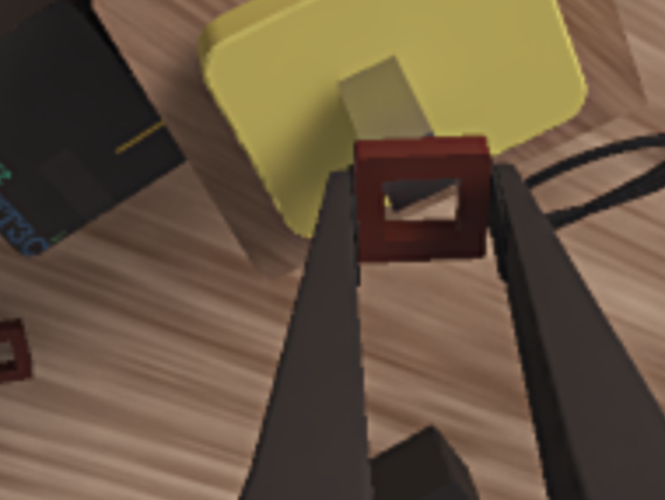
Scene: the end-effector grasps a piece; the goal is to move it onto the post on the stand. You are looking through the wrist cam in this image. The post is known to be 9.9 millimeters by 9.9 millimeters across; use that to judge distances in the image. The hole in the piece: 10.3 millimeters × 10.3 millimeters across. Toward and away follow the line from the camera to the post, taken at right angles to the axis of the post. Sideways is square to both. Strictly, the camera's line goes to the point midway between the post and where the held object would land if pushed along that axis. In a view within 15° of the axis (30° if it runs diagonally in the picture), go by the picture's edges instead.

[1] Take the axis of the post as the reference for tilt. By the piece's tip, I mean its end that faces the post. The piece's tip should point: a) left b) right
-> a
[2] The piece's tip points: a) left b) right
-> b
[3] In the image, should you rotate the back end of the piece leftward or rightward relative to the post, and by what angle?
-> Rightward, 10°
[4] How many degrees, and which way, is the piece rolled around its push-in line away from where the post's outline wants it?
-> 21° clockwise.
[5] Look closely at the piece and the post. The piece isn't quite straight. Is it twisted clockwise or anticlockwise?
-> clockwise
